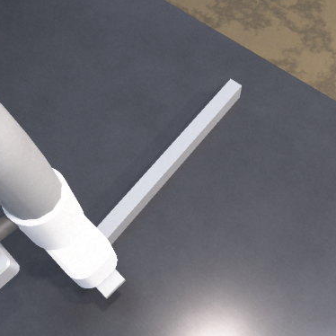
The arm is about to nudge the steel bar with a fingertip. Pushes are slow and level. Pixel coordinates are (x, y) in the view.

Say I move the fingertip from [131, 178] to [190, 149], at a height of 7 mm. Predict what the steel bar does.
It slides along with almost no turn.
